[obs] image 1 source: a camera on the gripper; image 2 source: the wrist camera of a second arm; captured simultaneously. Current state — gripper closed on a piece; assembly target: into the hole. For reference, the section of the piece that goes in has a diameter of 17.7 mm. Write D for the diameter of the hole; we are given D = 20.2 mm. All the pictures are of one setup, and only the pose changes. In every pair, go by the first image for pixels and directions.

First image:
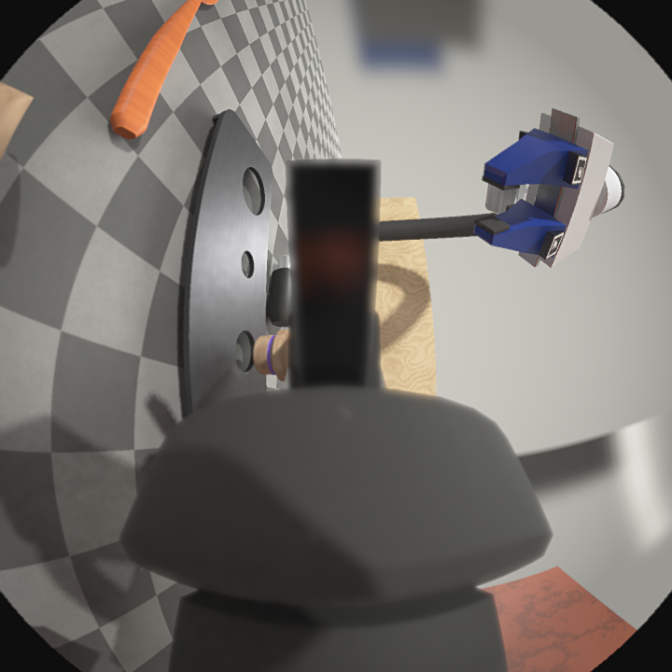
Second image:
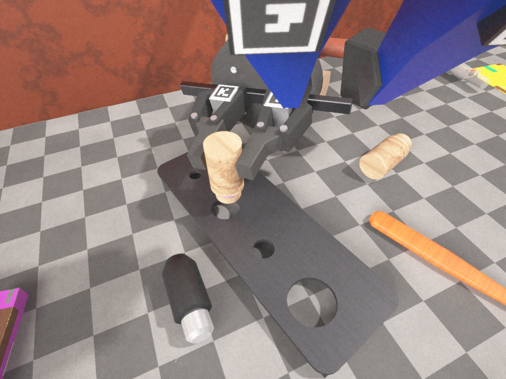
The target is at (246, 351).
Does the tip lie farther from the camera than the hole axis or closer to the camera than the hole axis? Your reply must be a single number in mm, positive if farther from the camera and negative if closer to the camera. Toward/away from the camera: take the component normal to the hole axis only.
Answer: -4
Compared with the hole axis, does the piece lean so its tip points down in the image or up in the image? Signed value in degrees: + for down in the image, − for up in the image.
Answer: 0.0
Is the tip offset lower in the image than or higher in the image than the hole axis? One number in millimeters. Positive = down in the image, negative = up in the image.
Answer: 1
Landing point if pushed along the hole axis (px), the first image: (241, 354)
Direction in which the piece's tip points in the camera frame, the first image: [-0.99, 0.01, 0.16]
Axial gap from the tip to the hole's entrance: 10 mm

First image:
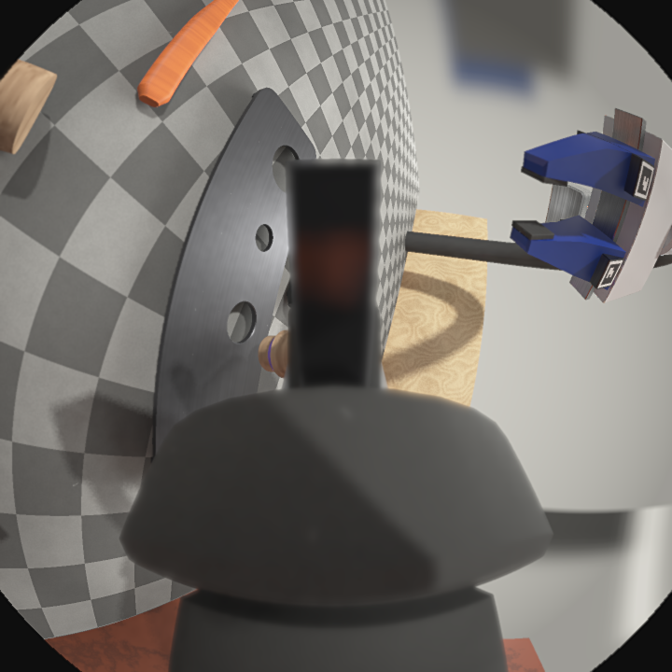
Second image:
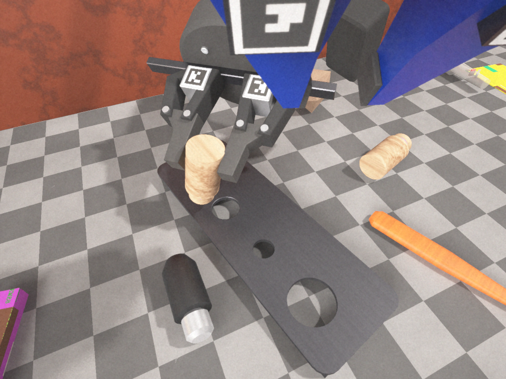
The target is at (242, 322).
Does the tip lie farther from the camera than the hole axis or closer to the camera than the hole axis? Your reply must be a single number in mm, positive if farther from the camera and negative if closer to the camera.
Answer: 12
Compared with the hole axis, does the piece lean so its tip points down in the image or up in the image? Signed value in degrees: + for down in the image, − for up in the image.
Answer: 10.4
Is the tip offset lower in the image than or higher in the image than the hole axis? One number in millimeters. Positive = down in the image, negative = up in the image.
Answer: 11
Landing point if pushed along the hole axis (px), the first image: (251, 348)
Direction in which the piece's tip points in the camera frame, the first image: [-0.89, 0.01, 0.45]
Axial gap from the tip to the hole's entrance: 12 mm

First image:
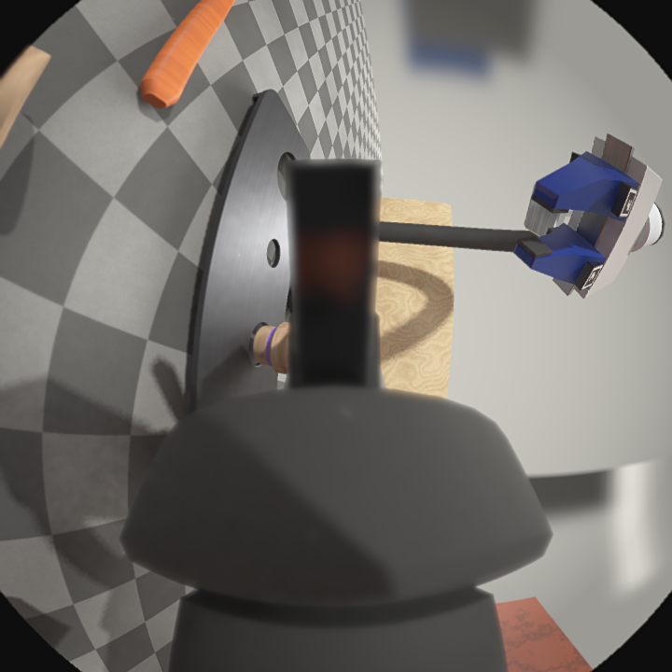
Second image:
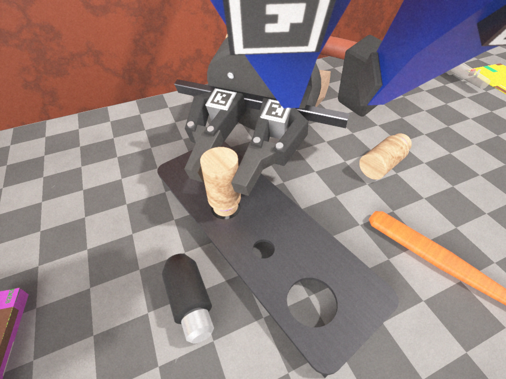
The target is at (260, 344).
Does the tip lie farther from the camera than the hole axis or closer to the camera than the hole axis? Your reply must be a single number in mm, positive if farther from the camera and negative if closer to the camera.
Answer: 0
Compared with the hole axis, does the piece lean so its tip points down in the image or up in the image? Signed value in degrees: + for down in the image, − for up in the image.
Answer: 0.0
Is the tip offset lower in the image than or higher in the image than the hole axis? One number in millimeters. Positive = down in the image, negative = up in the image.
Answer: 0
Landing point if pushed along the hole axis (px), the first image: (260, 344)
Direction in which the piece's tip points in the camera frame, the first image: [-0.97, -0.12, 0.22]
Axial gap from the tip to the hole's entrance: 1 mm

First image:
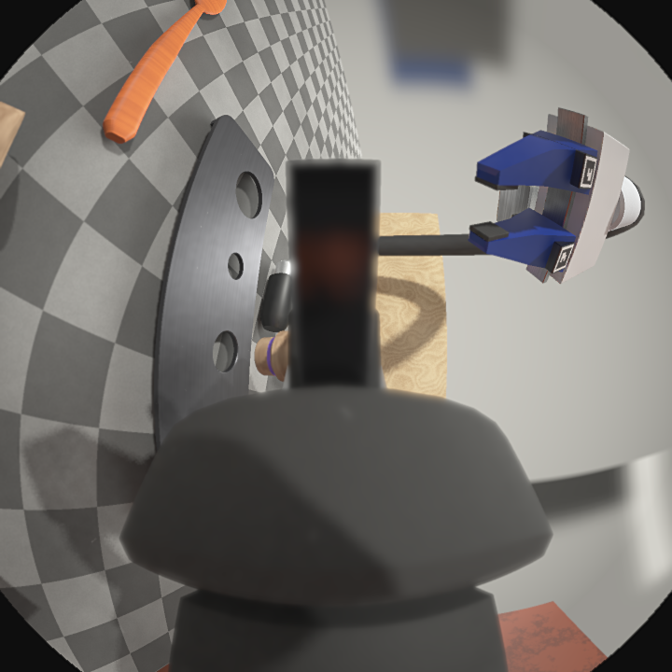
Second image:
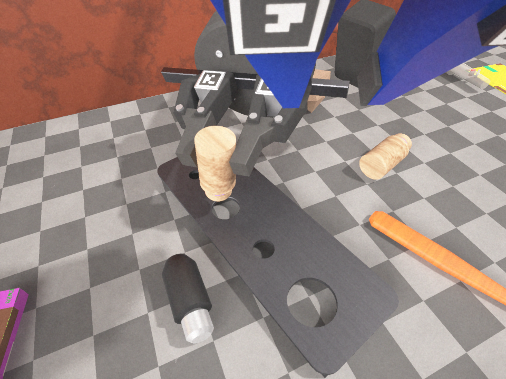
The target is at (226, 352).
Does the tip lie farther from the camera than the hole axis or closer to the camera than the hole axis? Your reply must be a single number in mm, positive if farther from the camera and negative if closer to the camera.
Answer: 3
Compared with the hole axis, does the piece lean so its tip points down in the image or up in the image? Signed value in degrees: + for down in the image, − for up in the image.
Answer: 4.9
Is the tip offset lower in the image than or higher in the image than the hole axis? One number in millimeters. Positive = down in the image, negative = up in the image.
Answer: 0
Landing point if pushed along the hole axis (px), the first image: (230, 353)
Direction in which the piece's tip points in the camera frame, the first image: [-0.97, 0.04, 0.25]
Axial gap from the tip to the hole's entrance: 20 mm

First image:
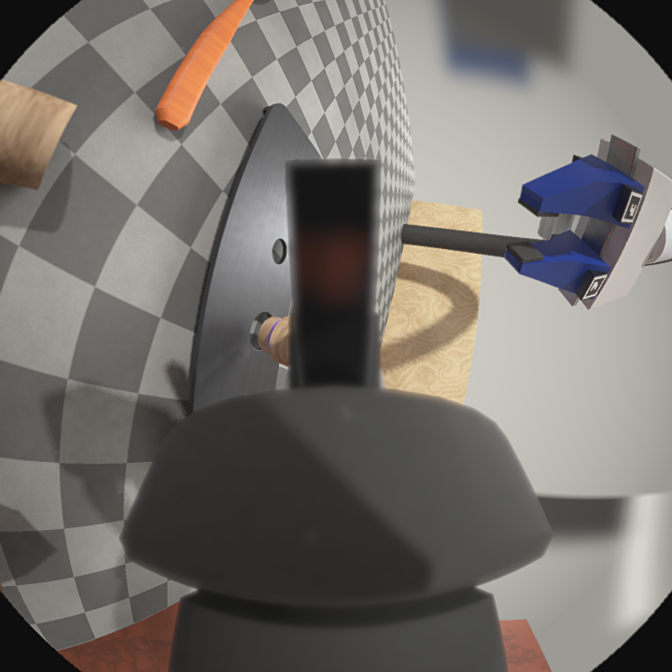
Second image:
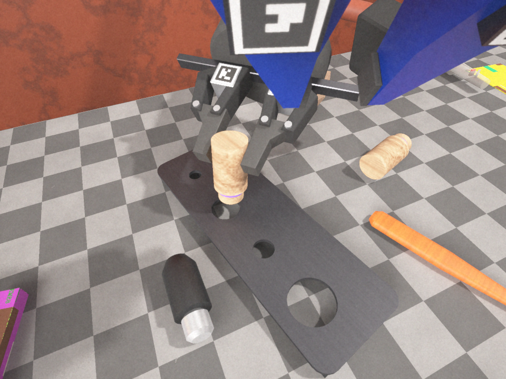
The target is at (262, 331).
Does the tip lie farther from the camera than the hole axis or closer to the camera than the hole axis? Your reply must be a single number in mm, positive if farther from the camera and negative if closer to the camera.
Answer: -5
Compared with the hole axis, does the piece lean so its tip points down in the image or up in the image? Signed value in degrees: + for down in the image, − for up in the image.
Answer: -5.0
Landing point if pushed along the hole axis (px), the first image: (256, 330)
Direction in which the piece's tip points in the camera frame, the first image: [-0.86, -0.26, 0.44]
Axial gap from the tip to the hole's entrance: 9 mm

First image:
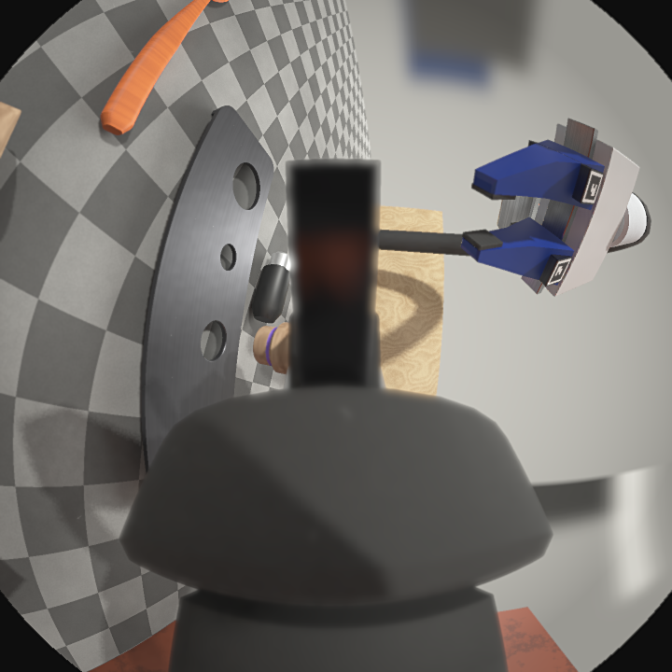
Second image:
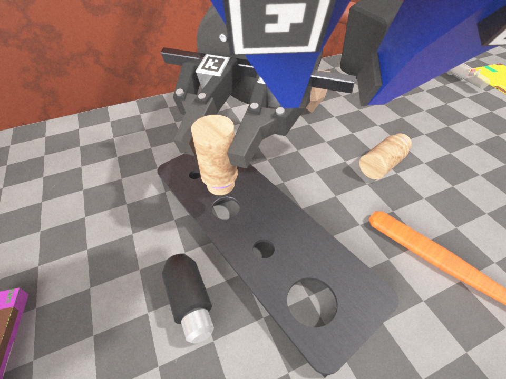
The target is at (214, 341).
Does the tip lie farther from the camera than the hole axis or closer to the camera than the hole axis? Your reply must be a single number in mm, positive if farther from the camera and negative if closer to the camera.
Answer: 2
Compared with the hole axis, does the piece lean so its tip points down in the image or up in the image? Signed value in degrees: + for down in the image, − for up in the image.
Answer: 0.0
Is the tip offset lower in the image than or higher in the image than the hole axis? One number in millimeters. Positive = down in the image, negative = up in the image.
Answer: -2
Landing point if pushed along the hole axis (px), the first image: (217, 337)
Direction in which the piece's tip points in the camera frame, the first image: [-0.97, -0.12, 0.22]
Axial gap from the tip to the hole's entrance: 27 mm
